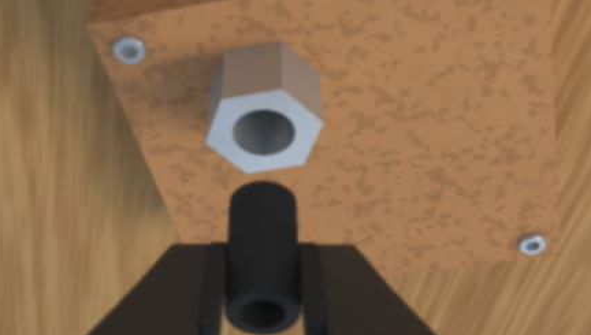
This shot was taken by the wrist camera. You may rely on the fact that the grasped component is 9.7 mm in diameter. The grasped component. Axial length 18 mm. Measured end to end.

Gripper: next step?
It's lined up and straight, so push it straight in.
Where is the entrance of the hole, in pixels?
(263, 133)
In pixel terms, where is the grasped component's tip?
(262, 204)
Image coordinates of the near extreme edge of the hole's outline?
(263, 109)
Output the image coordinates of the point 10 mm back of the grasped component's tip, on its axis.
(262, 261)
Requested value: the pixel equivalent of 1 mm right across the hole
6.4
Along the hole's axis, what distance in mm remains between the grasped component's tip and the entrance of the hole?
14.5 mm
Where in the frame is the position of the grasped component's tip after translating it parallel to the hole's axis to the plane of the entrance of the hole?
(263, 133)
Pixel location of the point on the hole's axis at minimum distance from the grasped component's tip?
(263, 204)
